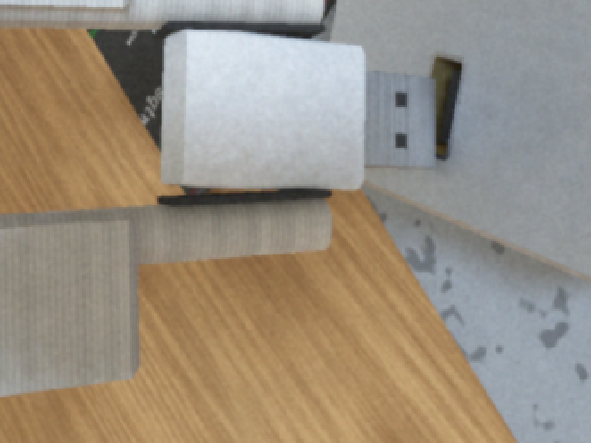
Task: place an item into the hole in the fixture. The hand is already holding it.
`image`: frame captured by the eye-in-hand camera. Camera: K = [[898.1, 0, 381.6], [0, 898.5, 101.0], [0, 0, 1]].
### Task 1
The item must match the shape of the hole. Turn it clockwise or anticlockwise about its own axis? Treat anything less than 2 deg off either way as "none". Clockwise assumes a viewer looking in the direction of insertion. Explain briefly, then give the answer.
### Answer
Across its tip, its midline runs from [425, 168] to [426, 78]
Matched to the hole, that would run from [417, 166] to [434, 79]
So it's rolled about 17° anticlockwise
So: Clockwise
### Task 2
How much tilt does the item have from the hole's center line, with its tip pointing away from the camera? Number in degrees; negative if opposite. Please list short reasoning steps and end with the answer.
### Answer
Tip at [425, 123]
30 mm back along its center line: [217, 110]
If it were straight, that would be at [240, 124]
The difference has a component of 26.6 px further from the camera
At about 5.17 px/mm, that's 26.6 / 5.17 = 5.1 mm
Its tail end leans asin(5.1 / 30) = 10° that way, so its tip points nearer to the camera
So: -10
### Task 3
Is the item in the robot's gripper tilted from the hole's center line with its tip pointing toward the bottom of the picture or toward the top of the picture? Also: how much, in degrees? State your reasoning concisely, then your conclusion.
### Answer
Tip at [425, 123]
30 mm back along its center line: [217, 110]
If it were straight, that would be at [240, 124]
The difference has a component of 14.0 px toward the top of the picture
At about 8.92 px/mm, that's 14.0 / 8.92 = 1.6 mm
Its tail end leans asin(1.6 / 30) = 3° that way, so its tip points toward the bottom of the picture
So: 3 deg down
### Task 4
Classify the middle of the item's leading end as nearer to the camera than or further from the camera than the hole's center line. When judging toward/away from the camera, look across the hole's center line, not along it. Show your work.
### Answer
Tip at [425, 123], hole at [440, 105]
Gap along the axis ≈ 0.8 mm
Pushed straight in, it lands at [430, 123]
Its miss has a component of 10.7 px further from the camera
Scale that way ≈ 5.58 px/mm
Offset = 10.7 / 5.58 = 1.9 mm
So: Further
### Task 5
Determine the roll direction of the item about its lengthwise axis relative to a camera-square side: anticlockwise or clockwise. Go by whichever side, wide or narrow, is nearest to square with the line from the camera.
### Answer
Anticlockwise
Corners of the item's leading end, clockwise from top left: [415, 80], [436, 77], [436, 168], [415, 168]
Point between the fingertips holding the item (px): [315, 112]
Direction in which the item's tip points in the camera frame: [0.82, 0.06, 0.57]
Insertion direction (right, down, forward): [0.71, 0.01, 0.70]
